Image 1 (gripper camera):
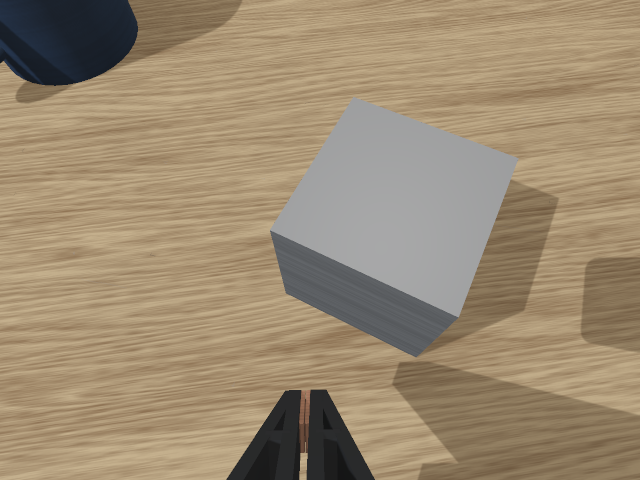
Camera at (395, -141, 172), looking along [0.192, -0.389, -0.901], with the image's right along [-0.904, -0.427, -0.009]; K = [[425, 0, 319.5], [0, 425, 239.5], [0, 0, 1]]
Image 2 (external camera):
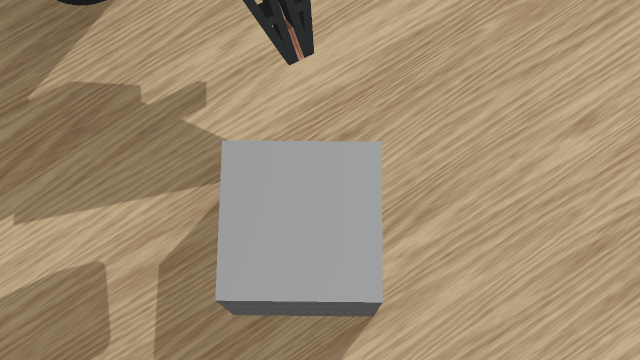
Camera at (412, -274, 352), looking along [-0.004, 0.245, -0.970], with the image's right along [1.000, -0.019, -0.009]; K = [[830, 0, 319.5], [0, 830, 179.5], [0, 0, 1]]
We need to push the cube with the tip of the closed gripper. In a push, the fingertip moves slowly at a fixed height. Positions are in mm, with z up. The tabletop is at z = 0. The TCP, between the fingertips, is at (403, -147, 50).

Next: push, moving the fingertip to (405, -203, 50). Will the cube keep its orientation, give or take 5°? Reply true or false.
true

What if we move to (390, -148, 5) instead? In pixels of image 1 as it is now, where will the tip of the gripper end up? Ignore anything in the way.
(344, 430)

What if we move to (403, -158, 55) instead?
(324, 365)

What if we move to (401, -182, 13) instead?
(356, 325)

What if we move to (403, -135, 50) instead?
(284, 452)
